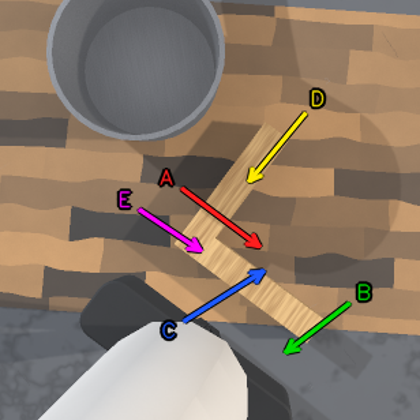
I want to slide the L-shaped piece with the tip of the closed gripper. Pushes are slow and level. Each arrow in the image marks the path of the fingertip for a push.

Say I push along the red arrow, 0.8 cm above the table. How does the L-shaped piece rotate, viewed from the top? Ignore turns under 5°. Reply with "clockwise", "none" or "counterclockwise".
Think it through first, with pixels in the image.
The push goes from (182, 189) to (258, 246).
In the image, it goes mostly right.
The center of mass is at (245, 237).
The push's line passes through the center of mass.
Pushing right, through the center of mass, slides it with almost no turn.
Answer: none
